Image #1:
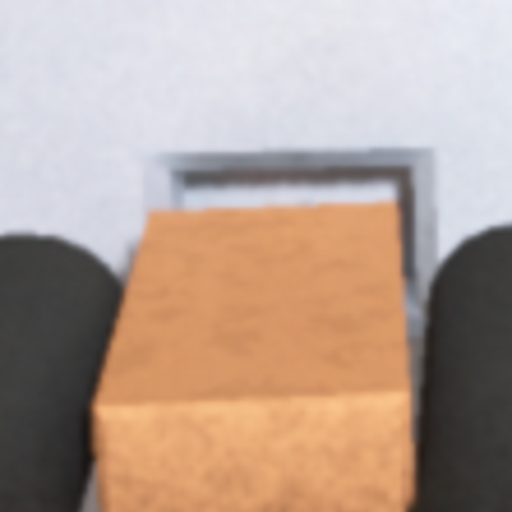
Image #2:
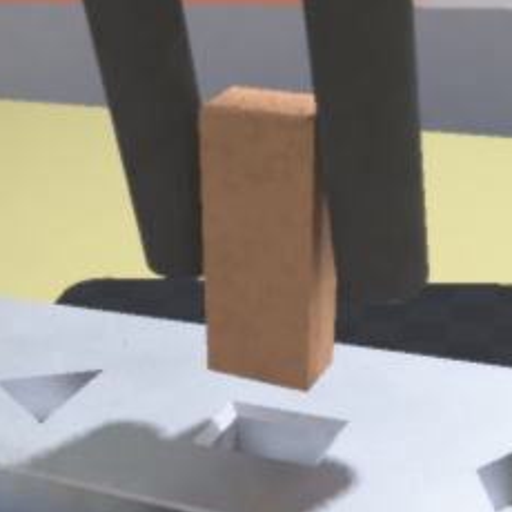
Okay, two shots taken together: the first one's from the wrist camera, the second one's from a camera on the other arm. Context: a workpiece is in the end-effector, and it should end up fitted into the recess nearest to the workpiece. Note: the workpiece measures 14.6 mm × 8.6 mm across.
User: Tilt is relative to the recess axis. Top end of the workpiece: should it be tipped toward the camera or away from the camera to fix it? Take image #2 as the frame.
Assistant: away
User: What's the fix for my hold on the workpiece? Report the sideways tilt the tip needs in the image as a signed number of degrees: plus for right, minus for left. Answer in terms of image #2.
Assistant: 4°
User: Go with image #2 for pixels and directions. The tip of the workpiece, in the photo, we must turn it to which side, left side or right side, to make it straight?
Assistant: right
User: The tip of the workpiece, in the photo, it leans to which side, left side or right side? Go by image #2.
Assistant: left
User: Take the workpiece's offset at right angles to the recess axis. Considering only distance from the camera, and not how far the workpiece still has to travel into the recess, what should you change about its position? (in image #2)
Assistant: Move it closer to the camera
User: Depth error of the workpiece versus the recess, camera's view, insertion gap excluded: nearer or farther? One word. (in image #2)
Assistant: farther
